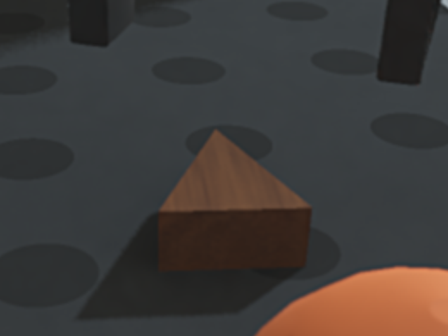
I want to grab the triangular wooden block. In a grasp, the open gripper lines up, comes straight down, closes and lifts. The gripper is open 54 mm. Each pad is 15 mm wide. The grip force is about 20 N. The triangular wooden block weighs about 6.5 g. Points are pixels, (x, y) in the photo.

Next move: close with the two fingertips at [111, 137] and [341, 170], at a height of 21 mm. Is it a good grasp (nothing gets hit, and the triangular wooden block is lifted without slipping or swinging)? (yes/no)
no
